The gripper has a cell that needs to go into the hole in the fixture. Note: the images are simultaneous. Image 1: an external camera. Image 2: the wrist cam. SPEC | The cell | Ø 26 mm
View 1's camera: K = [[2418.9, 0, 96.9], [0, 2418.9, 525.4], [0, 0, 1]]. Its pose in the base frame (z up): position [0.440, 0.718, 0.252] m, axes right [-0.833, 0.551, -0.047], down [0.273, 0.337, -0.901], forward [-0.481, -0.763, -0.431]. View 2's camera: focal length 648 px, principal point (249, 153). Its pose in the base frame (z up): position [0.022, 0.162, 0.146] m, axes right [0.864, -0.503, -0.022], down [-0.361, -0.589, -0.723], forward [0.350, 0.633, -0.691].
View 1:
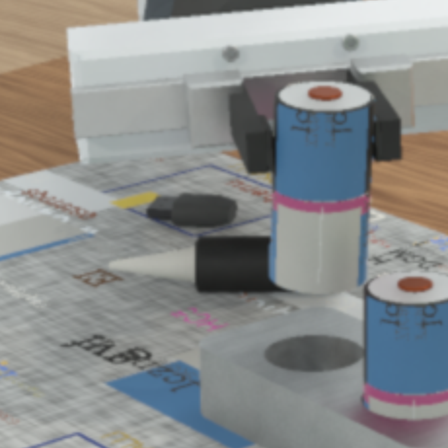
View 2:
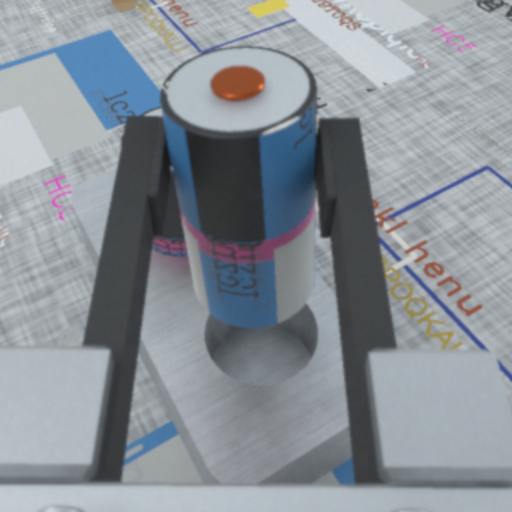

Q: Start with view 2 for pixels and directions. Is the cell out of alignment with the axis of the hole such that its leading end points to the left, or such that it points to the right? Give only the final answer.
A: right

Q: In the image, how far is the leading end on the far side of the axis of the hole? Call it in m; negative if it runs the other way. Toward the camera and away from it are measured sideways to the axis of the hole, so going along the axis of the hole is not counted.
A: 0.000

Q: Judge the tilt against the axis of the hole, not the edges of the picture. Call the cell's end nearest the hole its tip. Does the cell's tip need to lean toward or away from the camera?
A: It needs to lean away from the camera.

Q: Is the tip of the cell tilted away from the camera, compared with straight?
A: No
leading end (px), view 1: (318, 276)
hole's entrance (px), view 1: (313, 353)
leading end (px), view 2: (254, 277)
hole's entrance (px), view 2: (261, 331)
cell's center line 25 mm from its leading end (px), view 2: (247, 194)
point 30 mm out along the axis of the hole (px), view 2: (259, 253)
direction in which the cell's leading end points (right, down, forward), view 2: [0.06, 0.75, 0.65]
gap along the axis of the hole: 0.022 m
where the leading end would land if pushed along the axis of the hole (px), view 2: (255, 331)
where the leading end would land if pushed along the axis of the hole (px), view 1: (318, 352)

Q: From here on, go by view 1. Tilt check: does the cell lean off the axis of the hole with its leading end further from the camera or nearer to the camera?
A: further

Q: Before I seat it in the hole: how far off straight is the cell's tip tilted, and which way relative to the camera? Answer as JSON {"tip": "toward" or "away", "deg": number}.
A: {"tip": "away", "deg": 2}
